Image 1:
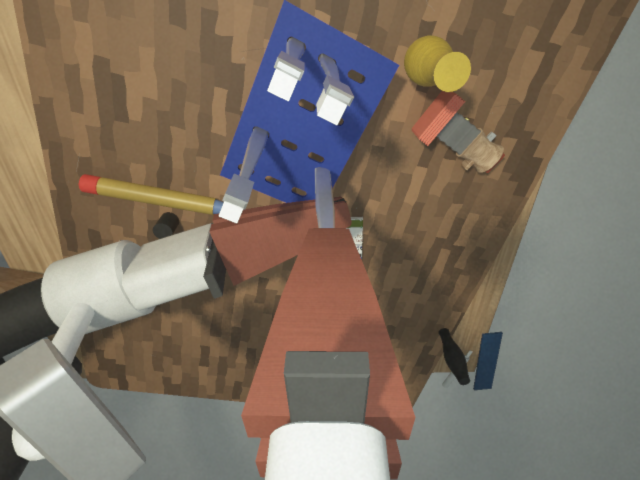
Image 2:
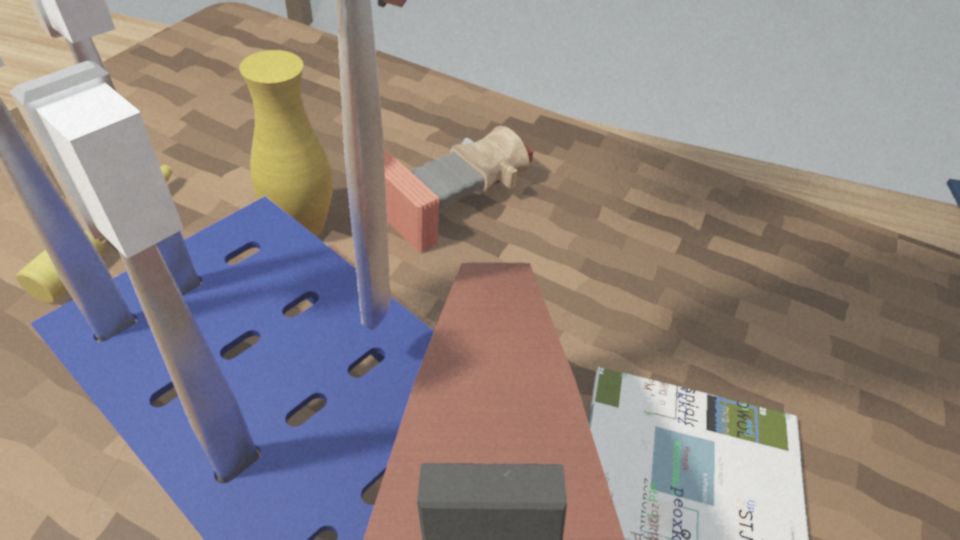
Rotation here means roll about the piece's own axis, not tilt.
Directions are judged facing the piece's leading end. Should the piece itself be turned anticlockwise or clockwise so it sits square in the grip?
clockwise
